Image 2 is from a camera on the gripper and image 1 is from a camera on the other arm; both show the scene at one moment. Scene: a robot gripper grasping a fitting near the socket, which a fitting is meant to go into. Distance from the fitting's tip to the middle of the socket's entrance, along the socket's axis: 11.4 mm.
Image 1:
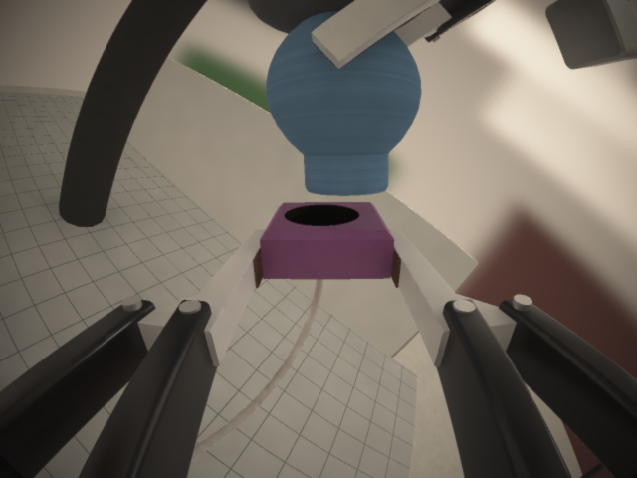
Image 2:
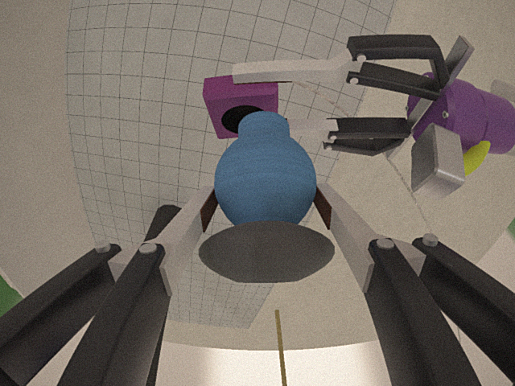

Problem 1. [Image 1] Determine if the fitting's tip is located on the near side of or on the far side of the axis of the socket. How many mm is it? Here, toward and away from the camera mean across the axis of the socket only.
10.3 mm to the near side
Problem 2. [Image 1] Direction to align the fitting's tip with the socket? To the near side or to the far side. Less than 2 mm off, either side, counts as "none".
far side
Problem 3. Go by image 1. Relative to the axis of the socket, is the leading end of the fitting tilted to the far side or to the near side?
near side
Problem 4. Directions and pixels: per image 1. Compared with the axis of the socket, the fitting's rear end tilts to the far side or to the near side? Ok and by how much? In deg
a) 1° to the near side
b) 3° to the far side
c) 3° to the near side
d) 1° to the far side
b
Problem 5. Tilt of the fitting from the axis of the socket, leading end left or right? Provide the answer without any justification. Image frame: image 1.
right
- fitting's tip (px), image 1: (346, 188)
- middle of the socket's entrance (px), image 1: (321, 214)
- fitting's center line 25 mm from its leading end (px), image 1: (344, 110)
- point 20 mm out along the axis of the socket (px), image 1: (321, 158)
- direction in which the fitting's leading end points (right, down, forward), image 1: [0.04, 0.95, 0.32]
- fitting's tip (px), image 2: (263, 126)
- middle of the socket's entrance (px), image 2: (244, 120)
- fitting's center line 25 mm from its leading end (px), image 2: (265, 169)
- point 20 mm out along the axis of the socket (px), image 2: (245, 149)
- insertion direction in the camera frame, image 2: [-0.05, -0.93, 0.36]
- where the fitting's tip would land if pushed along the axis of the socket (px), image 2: (262, 110)
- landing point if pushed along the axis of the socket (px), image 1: (346, 222)
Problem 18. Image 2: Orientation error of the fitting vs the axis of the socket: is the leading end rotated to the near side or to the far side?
near side
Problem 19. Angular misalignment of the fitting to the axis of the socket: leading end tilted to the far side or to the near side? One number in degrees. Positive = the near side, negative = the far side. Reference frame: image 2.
2
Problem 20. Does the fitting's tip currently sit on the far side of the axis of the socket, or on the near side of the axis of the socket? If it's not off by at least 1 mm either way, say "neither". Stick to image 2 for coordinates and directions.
near side
